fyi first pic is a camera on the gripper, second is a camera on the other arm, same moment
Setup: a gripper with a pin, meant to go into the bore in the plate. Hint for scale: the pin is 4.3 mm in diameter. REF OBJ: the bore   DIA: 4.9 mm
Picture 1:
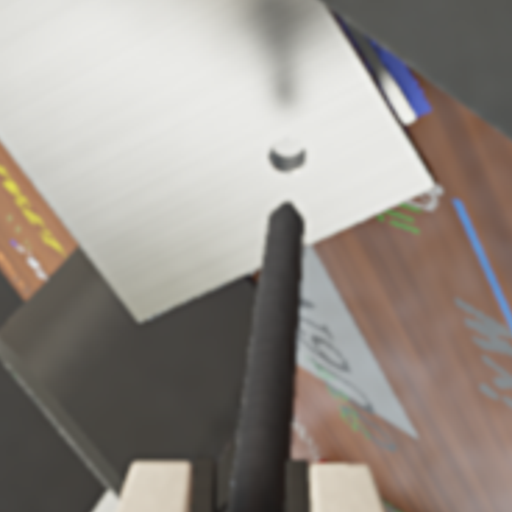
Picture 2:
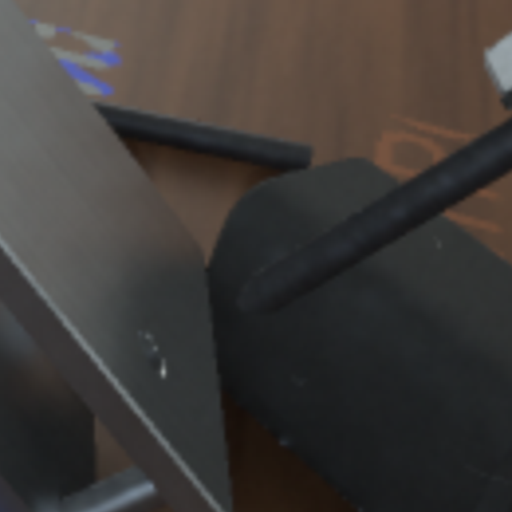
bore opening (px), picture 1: (287, 156)
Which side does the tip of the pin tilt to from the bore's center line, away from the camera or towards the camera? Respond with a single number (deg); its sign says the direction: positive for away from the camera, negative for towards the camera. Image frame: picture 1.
-2
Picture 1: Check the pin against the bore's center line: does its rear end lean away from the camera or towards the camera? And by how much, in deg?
2° away
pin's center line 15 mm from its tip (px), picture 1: (276, 324)
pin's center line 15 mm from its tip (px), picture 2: (377, 225)
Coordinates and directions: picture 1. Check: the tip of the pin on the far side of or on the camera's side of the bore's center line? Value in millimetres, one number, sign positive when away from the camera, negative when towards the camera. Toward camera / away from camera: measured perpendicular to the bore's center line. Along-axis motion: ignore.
-0.8
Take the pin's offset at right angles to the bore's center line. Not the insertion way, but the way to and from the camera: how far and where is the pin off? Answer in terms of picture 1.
0.8 mm too close to the camera
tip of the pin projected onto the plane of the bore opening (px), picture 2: (153, 351)
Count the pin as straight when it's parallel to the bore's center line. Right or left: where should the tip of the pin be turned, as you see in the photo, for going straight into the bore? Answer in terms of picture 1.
left
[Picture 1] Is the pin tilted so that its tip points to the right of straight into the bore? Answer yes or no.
yes
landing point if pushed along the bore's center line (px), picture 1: (287, 151)
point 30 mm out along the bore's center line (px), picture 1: (289, 380)
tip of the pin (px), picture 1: (288, 205)
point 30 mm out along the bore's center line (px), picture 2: (434, 209)
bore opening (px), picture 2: (151, 352)
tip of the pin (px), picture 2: (241, 306)
